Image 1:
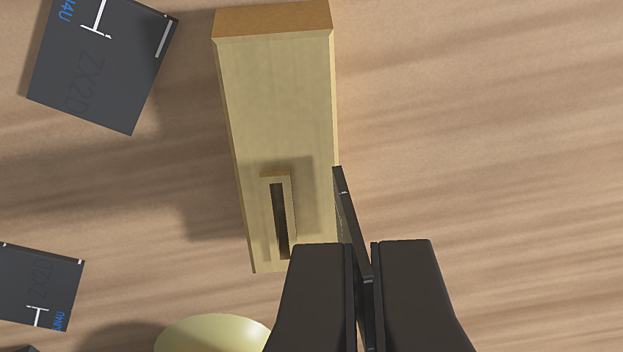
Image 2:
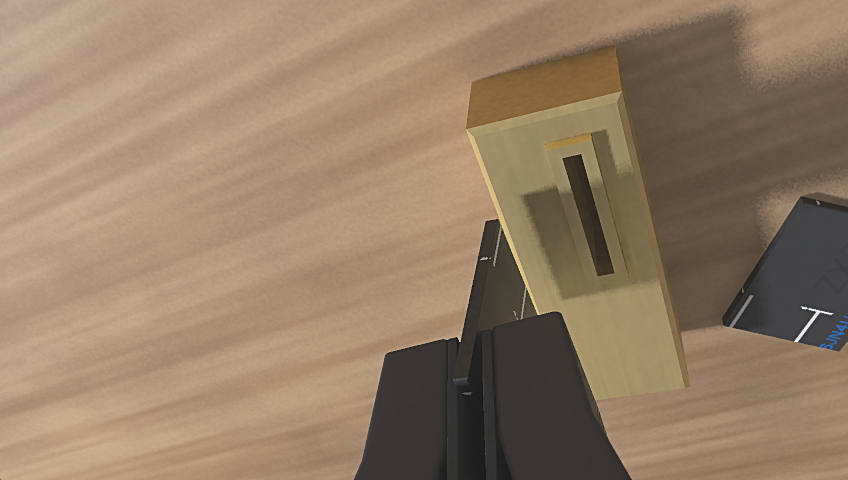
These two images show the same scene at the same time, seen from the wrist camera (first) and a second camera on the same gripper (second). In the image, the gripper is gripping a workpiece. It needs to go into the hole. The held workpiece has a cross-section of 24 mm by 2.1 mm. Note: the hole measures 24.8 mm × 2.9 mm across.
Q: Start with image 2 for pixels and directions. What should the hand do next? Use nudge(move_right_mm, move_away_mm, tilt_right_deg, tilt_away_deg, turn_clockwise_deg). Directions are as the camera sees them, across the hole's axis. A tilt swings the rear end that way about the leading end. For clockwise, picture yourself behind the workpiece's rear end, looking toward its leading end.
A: nudge(12.1, -9.2, 5, -1, 1)
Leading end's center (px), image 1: (339, 206)
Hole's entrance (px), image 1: (280, 223)
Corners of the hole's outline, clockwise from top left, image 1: (269, 183), (282, 182), (290, 259), (279, 260)
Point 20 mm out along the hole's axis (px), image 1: (281, 288)
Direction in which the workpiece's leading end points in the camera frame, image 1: [-0.14, -0.62, 0.78]
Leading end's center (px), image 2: (514, 273)
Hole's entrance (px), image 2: (589, 218)
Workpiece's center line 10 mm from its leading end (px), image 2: (507, 318)
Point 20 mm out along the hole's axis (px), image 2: (596, 308)
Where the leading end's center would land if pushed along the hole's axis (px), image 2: (515, 263)
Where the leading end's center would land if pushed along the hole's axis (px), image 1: (338, 199)

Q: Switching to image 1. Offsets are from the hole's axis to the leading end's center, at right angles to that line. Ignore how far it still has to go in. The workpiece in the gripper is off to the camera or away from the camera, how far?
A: To the camera, 6.3 mm.

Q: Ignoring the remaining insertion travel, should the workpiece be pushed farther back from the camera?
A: Yes.

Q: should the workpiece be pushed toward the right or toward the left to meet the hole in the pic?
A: toward the left

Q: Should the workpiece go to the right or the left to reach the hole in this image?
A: The left
